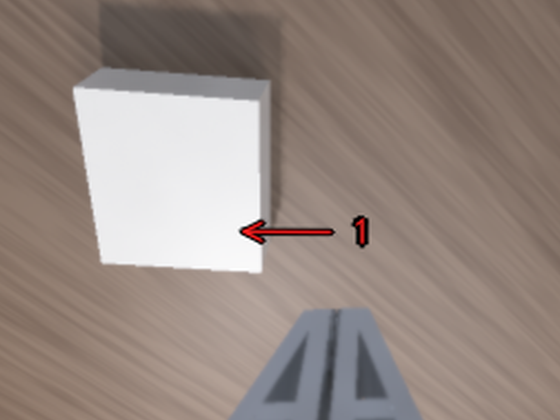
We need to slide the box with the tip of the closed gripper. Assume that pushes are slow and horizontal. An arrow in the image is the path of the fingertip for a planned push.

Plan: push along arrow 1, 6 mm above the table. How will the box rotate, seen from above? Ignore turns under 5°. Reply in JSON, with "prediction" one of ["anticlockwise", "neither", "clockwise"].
{"prediction": "clockwise"}
